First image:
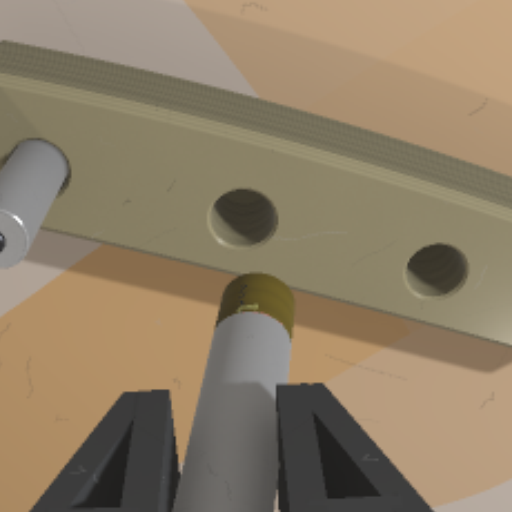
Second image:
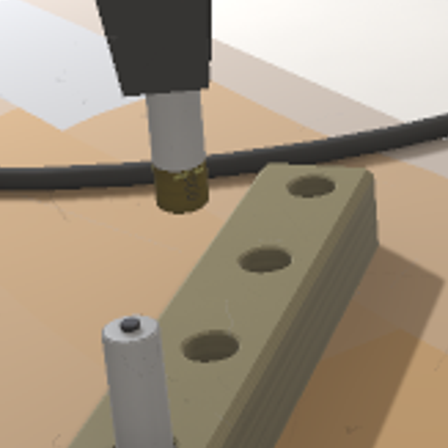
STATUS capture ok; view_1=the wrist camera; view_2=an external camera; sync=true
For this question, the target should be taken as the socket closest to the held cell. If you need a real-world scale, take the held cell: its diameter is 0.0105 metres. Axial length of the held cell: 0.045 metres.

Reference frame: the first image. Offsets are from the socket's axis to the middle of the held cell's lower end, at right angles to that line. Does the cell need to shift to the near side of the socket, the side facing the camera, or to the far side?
far
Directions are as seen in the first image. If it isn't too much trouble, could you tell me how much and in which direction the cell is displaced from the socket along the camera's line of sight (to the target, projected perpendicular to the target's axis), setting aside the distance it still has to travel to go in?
2.9 mm toward the camera
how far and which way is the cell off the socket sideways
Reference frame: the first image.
2.9 mm right
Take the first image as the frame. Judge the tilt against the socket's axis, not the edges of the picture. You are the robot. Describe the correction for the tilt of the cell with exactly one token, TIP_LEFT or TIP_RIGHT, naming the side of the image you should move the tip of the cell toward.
TIP_LEFT
